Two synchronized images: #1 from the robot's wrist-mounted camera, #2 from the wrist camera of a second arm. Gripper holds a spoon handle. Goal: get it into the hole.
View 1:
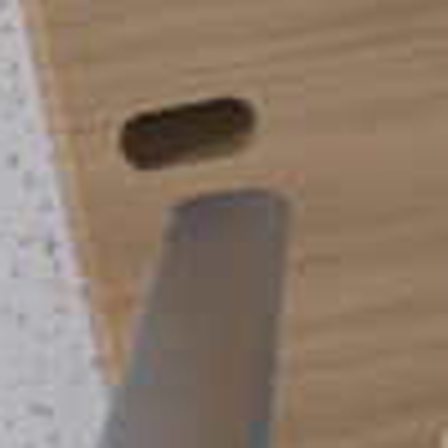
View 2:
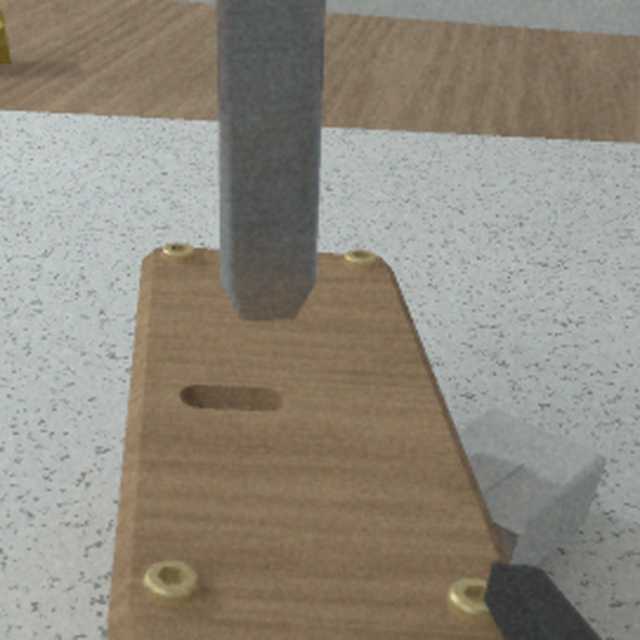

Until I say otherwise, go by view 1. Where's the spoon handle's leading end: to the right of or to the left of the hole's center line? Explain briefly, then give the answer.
Leading end at [232, 201], hole at [188, 134]
Gap along the axis ≈ 12.0 mm
Pushed straight in, it lands at [224, 161]
Its miss has a component of 31.5 px to the right
Scale that way ≈ 11.57 px/mm
Offset = 31.5 / 11.57 = 2.7 mm
=> right
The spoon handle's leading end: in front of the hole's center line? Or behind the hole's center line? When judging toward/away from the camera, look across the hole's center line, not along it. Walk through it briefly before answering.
View 1: leading end at [232, 201], hole at [188, 134]
View 2: leading end at [268, 317], hole at [232, 397]
Let g be the gap along the axis, d the offset away from view 1's camera, and s the offset to the right in view 1
s ≈ 2.7 mm
In view 1 it looks 5.9 mm out along the axis: 0.26 g + 0.96 d - 0.03 s = 5.9
In view 2 it looks 8.9 mm out along the axis: 0.86 g - 0.51 d + 0.03 s = 8.9
Solving: g = 12.0 mm, d = 3.0 mm
=> behind
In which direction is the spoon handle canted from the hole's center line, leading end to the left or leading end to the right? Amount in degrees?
6° right
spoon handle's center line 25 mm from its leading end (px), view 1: [213, 291]
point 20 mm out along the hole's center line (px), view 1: [197, 201]
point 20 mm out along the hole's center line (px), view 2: [249, 234]
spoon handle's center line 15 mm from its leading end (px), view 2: [269, 177]
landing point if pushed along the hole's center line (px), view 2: [256, 412]
